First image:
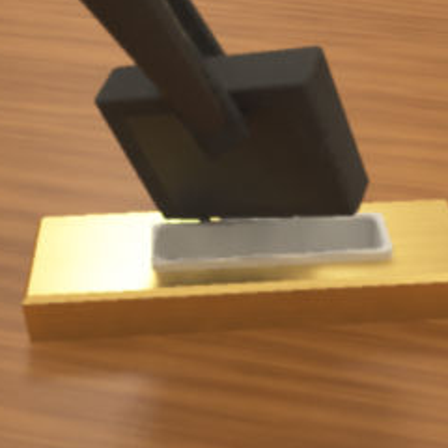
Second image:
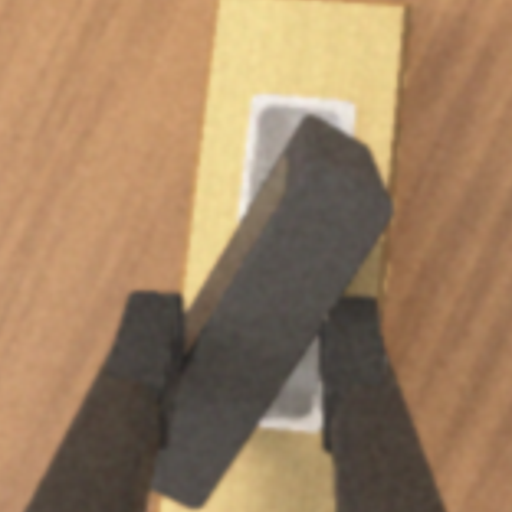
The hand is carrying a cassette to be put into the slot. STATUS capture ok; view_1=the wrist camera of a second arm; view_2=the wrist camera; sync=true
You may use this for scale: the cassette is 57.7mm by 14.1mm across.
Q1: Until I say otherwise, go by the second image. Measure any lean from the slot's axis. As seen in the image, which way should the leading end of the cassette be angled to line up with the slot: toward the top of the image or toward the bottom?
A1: bottom
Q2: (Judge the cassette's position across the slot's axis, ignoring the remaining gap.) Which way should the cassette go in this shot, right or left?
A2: It should go right.
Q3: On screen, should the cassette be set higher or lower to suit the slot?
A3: higher
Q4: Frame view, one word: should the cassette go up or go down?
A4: up
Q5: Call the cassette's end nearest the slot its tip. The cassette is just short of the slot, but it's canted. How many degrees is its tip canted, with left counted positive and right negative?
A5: +6°
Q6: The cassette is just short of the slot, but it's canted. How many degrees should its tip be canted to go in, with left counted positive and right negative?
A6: -6°
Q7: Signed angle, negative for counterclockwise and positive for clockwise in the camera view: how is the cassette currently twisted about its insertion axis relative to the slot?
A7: 25°
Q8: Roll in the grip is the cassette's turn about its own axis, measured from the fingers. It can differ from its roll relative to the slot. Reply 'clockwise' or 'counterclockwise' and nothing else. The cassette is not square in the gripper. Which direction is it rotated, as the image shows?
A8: clockwise
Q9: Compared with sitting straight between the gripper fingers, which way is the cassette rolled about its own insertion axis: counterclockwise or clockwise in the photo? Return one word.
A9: clockwise
